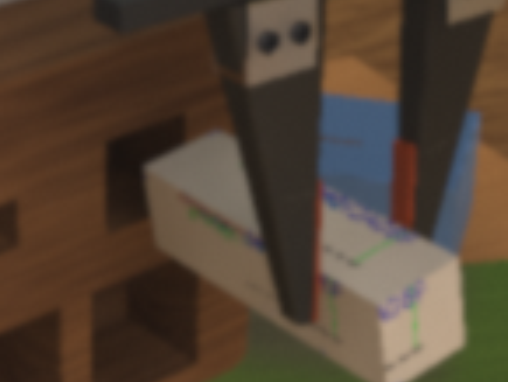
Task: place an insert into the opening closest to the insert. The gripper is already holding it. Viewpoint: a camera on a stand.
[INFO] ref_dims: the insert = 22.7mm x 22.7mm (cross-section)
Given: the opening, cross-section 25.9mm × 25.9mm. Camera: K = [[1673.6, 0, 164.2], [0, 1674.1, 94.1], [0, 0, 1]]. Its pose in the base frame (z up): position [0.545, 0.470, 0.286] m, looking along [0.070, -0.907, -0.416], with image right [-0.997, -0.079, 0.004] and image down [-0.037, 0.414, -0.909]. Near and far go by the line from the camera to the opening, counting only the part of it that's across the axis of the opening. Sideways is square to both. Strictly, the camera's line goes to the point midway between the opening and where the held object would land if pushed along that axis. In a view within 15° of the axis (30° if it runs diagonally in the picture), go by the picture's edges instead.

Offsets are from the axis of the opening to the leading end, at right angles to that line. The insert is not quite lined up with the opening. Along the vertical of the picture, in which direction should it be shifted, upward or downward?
Downward
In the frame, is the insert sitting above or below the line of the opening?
Above
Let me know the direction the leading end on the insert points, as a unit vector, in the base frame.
[0.66, -0.75, -0.03]
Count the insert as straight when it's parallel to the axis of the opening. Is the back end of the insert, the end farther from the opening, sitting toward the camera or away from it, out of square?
Toward the camera
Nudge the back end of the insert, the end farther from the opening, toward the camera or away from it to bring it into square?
Away from it
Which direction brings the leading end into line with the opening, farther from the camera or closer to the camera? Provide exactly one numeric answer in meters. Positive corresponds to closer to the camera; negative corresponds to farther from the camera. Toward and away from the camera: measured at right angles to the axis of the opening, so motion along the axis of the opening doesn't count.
0.0020
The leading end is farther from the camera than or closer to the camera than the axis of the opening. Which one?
Farther
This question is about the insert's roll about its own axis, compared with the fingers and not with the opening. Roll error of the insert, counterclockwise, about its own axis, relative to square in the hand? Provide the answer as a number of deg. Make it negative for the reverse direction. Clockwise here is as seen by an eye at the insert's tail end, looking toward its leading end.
9
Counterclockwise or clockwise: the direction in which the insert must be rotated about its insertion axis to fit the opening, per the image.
clockwise
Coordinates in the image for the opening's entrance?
(146, 173)
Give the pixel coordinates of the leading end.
(186, 187)
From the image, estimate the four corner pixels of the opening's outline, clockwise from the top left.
(104, 141), (186, 111), (185, 203), (106, 235)
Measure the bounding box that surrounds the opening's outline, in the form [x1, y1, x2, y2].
[104, 111, 186, 235]
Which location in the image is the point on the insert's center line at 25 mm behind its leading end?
(251, 225)
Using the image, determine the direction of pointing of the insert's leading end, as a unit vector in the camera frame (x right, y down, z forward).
[-0.59, -0.31, 0.74]
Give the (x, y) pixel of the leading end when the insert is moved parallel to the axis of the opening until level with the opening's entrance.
(154, 170)
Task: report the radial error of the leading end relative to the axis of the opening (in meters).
0.0026
